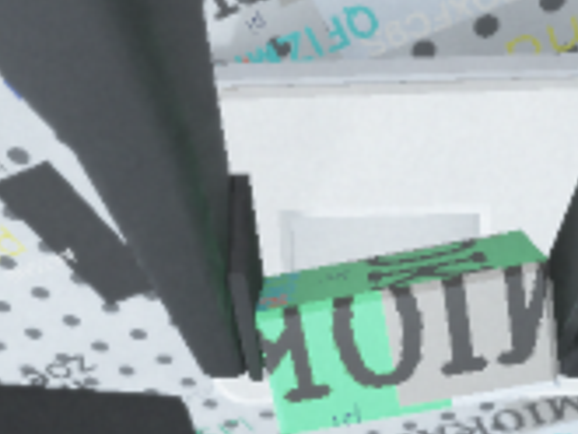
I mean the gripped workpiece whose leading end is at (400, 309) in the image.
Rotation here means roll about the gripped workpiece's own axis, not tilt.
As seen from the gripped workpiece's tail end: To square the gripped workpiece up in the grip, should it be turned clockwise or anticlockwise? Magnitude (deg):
clockwise, 10 degrees
